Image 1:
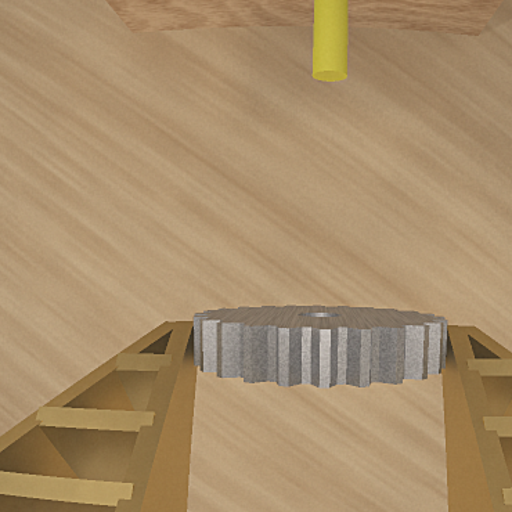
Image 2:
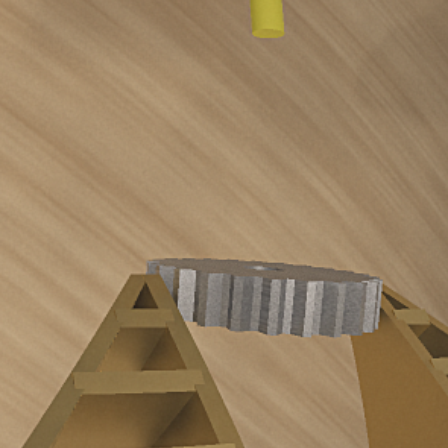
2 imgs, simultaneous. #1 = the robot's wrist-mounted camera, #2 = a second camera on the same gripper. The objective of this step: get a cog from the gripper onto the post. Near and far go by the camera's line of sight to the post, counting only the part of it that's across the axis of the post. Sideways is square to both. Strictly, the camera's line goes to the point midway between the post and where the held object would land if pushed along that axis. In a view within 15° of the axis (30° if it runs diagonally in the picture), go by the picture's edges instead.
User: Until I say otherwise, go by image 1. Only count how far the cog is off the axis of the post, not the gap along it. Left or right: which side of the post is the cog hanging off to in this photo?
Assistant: left
